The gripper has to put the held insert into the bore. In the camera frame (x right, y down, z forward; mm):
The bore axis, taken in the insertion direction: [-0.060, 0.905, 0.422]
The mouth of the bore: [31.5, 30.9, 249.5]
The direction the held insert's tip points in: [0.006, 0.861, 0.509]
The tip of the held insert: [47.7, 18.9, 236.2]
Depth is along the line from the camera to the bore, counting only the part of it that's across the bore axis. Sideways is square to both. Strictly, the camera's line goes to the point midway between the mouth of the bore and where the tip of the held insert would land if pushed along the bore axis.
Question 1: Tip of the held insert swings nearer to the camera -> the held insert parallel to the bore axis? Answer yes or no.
yes
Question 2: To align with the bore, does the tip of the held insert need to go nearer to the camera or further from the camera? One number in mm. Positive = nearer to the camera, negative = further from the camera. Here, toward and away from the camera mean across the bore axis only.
-3.4
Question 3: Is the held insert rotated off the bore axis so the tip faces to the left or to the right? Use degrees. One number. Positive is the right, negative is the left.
+2.5
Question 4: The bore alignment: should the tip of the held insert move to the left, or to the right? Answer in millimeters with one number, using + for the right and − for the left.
-16.4
